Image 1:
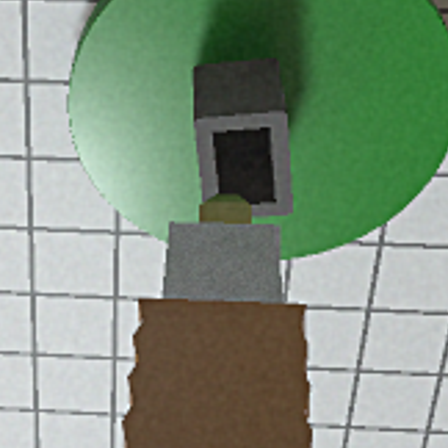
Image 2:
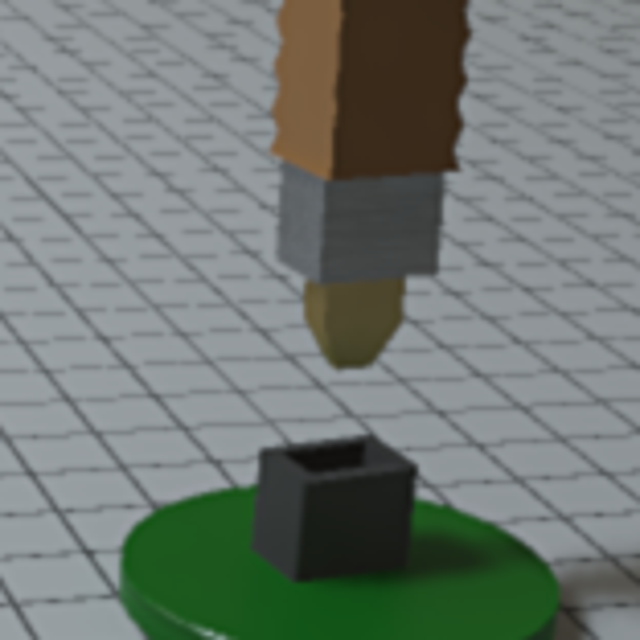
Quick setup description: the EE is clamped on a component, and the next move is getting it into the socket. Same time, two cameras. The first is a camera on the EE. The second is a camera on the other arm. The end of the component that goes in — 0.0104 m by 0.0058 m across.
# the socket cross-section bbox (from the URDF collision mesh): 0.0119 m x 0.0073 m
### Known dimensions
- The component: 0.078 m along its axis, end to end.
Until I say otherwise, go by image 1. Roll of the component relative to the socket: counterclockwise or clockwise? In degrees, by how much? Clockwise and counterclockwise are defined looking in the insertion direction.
5° clockwise
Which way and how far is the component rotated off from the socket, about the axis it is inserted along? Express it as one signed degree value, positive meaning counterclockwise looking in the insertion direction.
-5°
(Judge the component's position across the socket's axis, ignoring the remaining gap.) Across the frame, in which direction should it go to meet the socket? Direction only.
right
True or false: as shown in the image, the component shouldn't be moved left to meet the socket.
True
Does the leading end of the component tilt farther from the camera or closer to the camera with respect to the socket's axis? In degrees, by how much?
0°
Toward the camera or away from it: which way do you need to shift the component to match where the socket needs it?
Away
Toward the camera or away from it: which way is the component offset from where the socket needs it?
Toward
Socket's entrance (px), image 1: (244, 167)
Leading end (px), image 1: (226, 209)
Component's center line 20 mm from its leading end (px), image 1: (222, 328)
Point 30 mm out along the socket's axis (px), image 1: (259, 333)
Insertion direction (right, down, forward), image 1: [0.07, -0.53, 0.85]
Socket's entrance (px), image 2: (338, 457)
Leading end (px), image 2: (349, 366)
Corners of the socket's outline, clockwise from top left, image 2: (281, 452), (365, 441), (396, 462), (311, 474)
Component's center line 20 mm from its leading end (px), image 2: (360, 203)
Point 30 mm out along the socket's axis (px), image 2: (363, 219)
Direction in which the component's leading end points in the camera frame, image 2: [0.00, 0.94, 0.35]
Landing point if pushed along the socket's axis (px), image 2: (341, 448)
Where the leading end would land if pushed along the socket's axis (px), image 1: (223, 157)
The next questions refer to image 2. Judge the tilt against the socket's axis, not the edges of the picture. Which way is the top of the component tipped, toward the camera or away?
away
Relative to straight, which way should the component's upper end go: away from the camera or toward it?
Its upper end should go toward the camera.
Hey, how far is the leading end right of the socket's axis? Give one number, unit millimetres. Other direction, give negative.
0
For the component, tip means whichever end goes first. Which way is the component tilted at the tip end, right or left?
Right
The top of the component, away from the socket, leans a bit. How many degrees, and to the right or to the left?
2° to the left
